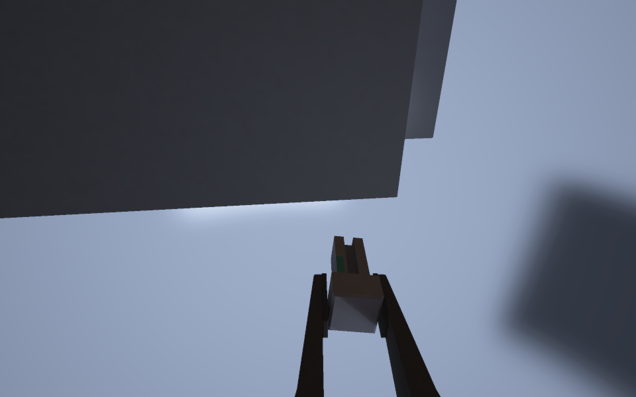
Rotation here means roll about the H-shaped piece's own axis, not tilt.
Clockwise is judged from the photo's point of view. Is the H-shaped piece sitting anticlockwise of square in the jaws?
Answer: No
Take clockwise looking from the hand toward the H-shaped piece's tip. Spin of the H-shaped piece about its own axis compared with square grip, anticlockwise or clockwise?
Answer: Clockwise
